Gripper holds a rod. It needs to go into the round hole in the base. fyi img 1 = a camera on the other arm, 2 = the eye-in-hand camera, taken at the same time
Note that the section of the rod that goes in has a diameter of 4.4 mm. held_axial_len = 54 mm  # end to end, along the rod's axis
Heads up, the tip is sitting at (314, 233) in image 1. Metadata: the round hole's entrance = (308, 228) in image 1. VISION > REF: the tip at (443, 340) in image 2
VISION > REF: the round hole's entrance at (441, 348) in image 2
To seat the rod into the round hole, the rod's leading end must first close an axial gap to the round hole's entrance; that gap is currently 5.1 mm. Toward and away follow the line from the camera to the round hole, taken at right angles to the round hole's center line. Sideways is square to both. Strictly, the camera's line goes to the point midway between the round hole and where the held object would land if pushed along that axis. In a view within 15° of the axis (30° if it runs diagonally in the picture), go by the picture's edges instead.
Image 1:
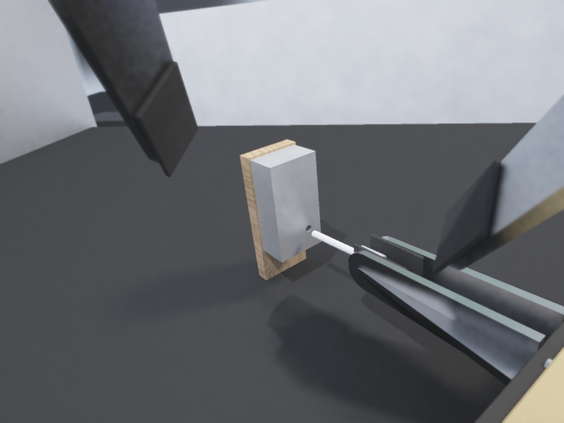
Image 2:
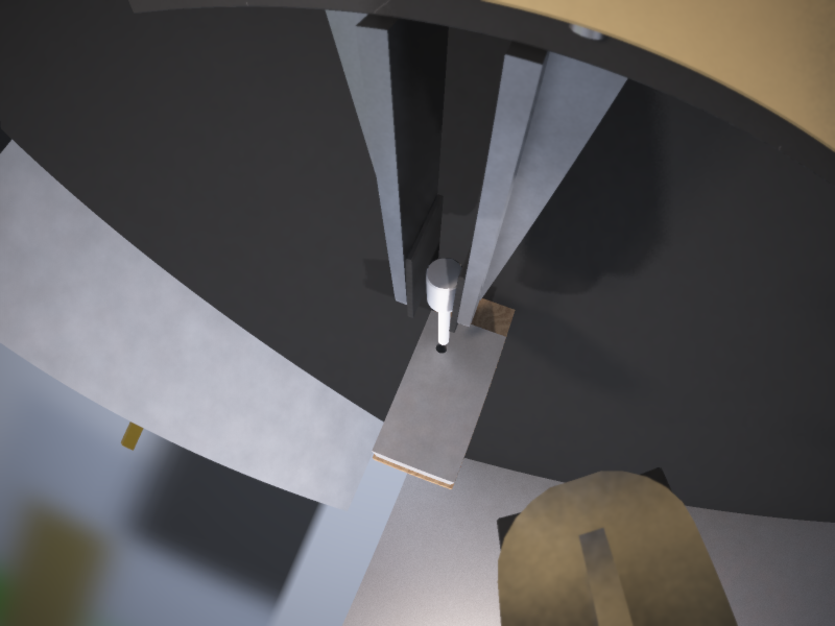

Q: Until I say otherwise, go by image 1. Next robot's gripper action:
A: Swing the rod's rear end 2° toward the bottom of the picture and 2° nearer to the camera, pivoting on its tip. Shift the rod 1 mm toward the top of the picture and 1 mm nearer to the camera. Then guide it straight in.
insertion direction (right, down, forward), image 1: [-0.60, -0.31, 0.73]
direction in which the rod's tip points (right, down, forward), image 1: [-0.64, -0.29, 0.71]
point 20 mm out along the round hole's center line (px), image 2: (444, 330)
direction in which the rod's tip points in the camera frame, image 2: [0.05, 0.43, 0.90]
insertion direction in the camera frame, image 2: [0.00, 0.42, 0.91]
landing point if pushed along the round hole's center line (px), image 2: (442, 344)
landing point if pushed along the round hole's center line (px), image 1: (308, 230)
